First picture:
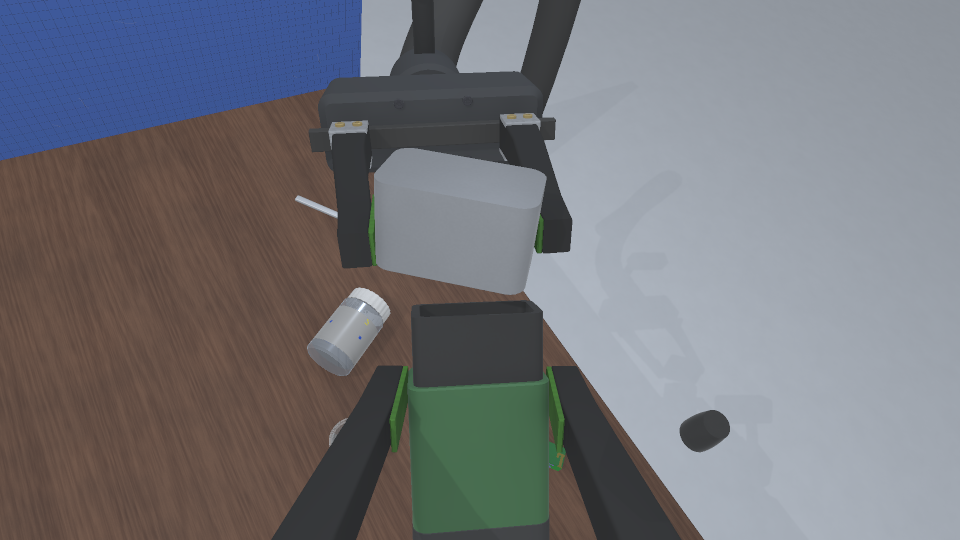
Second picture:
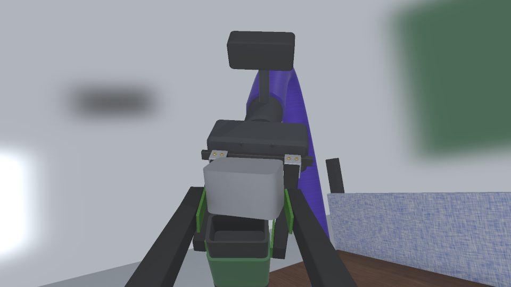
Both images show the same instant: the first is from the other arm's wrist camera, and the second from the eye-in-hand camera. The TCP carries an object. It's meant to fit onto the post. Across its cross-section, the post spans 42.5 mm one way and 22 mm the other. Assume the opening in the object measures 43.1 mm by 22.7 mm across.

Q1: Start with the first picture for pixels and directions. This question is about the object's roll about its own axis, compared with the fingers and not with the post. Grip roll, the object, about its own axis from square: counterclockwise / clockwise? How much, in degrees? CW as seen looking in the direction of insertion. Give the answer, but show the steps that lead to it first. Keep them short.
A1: Across its leading end, its midline runs from (385, 245) to (528, 273)
Square in the fingers, that would run from (380, 258) to (527, 259)
So it's rolled about 19° clockwise
So: 19 deg clockwise
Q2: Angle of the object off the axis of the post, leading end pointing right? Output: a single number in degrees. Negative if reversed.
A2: -6
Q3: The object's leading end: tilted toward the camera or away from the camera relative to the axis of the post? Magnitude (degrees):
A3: 28 deg away
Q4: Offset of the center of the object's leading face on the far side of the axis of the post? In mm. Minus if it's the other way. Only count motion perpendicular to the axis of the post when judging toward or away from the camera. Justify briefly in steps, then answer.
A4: The first picture: leading end at (455, 259), post at (475, 308)
The second picture: leading end at (246, 206), post at (237, 227)
Let g be the gap along the axis, d the offset away from the first picture's camera, and s the offset to the right in the first picture
s ≈ -5.9 mm
In the first picture it looks 15.8 mm out along the axis: 0.98 g + 0.21 d = 15.8
In the second picture it looks 12.5 mm out along the axis: 0.5 g - 0.85 d + 0.18 s = 12.5
Solving: g = 17.4 mm, d = -5.7 mm
So: -5.7
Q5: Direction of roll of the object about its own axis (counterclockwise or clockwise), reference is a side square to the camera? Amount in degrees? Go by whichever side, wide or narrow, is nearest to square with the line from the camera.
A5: 11 deg clockwise
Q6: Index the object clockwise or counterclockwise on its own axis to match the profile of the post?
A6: Counterclockwise
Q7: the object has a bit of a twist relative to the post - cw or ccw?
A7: cw
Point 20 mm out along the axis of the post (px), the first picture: (473, 248)
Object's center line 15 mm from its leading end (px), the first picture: (459, 218)
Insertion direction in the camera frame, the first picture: [0.02, 0.99, 0.13]
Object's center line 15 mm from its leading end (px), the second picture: (244, 185)
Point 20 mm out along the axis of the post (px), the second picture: (236, 211)
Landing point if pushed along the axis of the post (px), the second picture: (247, 220)
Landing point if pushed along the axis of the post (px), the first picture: (457, 312)
